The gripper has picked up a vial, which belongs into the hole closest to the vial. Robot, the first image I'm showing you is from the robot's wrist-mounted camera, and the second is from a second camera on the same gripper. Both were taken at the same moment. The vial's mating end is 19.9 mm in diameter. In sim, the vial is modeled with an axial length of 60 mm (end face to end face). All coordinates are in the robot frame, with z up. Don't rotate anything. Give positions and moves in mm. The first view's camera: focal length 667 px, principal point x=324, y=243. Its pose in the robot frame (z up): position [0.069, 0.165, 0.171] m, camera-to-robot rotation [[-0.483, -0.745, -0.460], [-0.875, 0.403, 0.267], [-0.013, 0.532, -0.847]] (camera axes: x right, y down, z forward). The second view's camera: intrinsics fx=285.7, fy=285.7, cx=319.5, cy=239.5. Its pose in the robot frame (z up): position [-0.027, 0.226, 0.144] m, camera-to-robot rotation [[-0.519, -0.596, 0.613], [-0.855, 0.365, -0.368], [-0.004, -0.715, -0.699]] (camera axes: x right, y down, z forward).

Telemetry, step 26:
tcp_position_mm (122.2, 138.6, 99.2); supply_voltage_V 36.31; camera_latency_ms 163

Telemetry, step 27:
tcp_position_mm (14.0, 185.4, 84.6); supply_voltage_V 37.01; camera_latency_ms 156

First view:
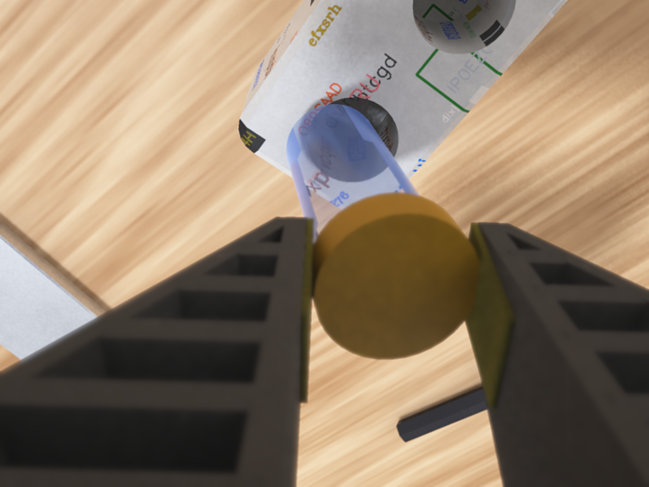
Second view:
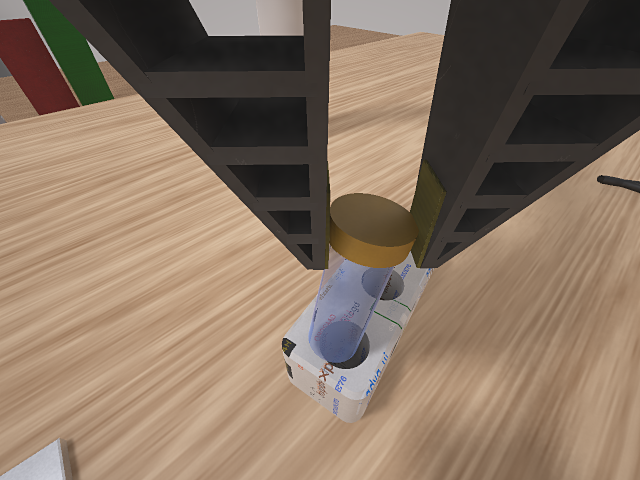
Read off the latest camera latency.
156 ms
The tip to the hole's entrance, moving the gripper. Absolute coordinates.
(11.6, 181.2, 81.0)
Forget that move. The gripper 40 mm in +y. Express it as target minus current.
(0.0, 40.0, 0.0)
